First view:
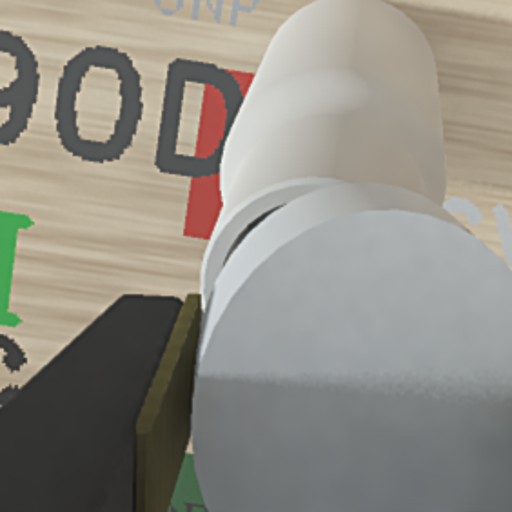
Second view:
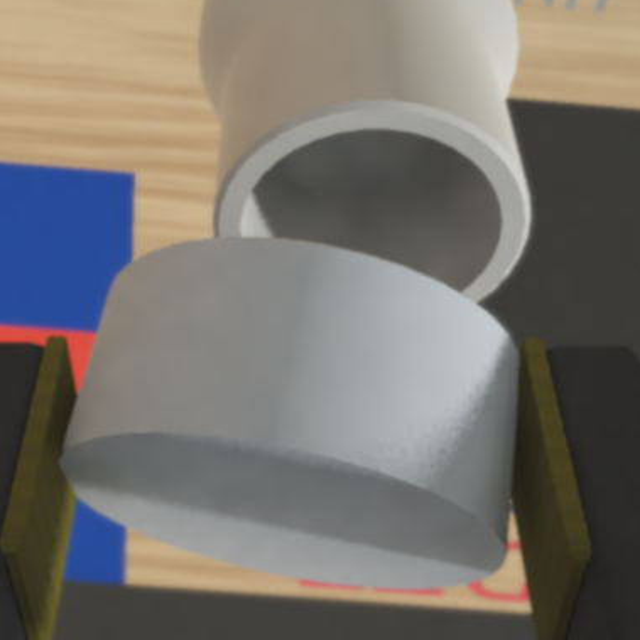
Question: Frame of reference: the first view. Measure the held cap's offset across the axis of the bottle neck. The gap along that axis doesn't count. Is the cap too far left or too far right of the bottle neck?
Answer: right
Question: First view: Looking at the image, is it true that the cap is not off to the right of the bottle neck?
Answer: No
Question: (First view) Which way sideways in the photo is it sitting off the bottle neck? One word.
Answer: right
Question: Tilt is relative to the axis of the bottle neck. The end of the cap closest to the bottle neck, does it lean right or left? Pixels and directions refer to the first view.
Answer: It leans left.
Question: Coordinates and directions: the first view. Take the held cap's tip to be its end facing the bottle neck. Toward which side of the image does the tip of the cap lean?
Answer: Left
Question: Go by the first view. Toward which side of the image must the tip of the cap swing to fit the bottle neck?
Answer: Right
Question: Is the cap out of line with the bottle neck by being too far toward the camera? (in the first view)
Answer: Yes
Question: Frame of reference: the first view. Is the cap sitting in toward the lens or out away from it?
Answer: in
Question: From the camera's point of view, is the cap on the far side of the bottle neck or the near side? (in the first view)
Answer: The near side
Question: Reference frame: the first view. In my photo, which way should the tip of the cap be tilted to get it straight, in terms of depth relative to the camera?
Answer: Toward the camera
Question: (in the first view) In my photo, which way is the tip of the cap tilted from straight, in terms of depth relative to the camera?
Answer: Away from the camera
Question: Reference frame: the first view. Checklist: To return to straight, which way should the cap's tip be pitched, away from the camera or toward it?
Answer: The tip should be pitched 18.3° toward the camera.
